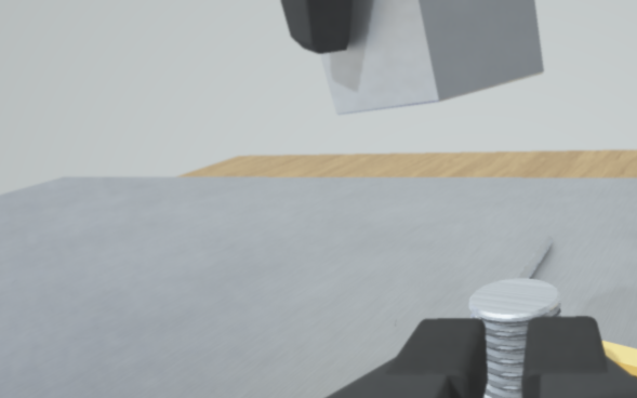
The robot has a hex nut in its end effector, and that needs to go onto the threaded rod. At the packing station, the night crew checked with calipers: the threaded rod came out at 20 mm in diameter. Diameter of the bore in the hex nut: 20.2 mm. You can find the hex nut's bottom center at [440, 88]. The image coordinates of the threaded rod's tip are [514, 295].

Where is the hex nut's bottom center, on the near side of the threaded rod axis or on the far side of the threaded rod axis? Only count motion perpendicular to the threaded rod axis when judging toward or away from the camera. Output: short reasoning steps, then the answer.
Bottom at [440, 88], threaded rod at [514, 295]
Gap along the axis ≈ 43.2 mm
Pushed straight on, it lands at [468, 322]
Its miss has a component of 21.8 px to the near side
Scale that way ≈ 2.11 px/mm
Offset = 21.8 / 2.11 = 10.3 mm
=> near side

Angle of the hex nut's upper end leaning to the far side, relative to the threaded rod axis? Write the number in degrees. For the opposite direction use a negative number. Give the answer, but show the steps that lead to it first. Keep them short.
If it were straight, the hex nut would be seen about 84° from end-on
It's seen about 85° from end-on
Its upper end leans 85 - 84 = 1° to the far side, so its bottom points to the near side
=> 1

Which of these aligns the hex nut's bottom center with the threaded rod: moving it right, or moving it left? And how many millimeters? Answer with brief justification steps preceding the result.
Bottom at [440, 88], threaded rod at [514, 295]
Gap along the axis ≈ 43.2 mm
Pushed straight on, it lands at [468, 322]
Its miss has a component of 48.0 px left
Scale that way ≈ 4.93 px/mm
Offset = 48.0 / 4.93 = 9.7 mm
=> right, 9.7 mm

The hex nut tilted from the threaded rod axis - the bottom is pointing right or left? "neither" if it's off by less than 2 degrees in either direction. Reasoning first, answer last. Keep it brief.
Bottom at [440, 88]
10 mm back along its center line: [427, 22]
If it were straight, that would be at [432, 21]
The difference has a component of 5.3 px left
At about 6.34 px/mm, that's 5.3 / 6.34 = 0.8 mm
Its upper end leans asin(0.8 / 10) = 5° that way, so its bottom points right
=> right
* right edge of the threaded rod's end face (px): [557, 291]
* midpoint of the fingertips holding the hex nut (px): [416, 36]
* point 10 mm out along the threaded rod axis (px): [510, 250]
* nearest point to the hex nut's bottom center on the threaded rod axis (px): [496, 76]
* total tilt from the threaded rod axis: 5 degrees
